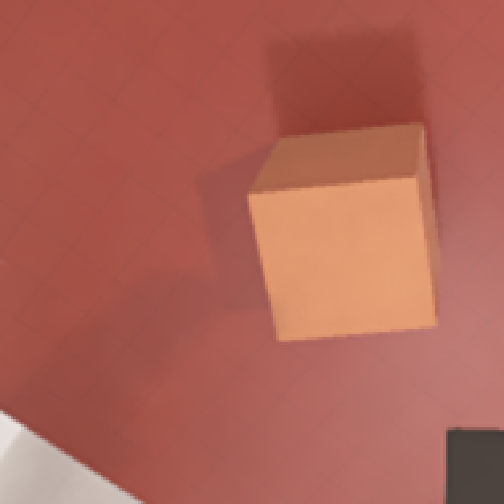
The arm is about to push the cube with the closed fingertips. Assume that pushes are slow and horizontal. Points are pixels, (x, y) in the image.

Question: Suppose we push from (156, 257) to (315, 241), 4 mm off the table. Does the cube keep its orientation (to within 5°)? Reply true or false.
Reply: false
